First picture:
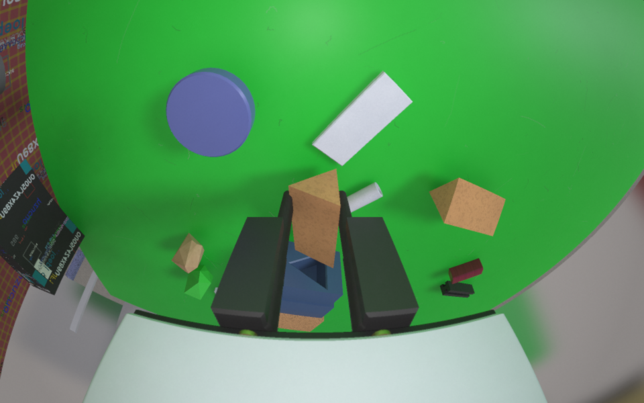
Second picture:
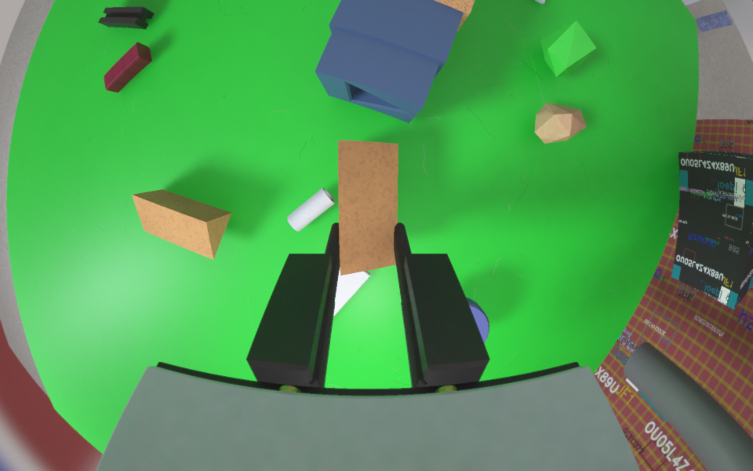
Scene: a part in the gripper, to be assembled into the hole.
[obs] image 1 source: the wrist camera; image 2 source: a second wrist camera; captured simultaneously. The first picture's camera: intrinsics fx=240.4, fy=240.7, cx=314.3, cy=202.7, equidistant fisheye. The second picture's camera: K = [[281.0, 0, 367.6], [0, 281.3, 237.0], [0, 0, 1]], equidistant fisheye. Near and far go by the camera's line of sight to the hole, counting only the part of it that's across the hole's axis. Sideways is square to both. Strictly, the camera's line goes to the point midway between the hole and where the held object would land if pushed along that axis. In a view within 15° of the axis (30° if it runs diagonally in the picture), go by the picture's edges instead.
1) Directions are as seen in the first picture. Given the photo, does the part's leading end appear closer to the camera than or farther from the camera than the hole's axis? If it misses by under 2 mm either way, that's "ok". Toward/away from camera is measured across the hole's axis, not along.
ok

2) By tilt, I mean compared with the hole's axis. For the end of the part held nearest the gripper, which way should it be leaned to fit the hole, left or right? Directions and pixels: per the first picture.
right

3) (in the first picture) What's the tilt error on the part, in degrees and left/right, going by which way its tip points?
17° right

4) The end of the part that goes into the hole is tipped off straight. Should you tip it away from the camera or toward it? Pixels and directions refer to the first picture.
toward

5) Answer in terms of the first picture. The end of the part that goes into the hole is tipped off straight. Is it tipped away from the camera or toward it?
away

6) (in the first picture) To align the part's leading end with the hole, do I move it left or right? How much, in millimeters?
right, 4 mm

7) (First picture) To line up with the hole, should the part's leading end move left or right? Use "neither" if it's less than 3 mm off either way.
right

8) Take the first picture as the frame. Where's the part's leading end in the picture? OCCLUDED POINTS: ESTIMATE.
(319, 249)

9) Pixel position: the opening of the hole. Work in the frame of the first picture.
(314, 267)

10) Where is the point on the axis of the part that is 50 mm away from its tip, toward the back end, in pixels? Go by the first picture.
(321, 196)

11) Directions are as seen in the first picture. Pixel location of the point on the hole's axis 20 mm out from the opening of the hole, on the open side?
(324, 253)

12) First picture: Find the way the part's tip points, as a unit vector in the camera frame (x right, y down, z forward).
[0.00, 0.72, 0.70]

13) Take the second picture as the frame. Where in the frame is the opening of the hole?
(368, 99)

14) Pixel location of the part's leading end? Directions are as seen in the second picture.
(360, 143)

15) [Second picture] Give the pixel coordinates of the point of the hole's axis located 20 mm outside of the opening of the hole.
(353, 139)

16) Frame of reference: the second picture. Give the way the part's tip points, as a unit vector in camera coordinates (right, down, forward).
[0.00, -0.97, -0.23]

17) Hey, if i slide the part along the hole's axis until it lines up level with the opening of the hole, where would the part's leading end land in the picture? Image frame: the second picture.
(375, 102)

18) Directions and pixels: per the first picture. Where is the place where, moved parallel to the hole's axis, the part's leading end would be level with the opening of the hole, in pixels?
(310, 264)

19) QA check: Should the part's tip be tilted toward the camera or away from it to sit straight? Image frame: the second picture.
The tip should be tilted 2° toward the camera.

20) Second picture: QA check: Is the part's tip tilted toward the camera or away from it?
The tip is tilted 2° away from the camera.
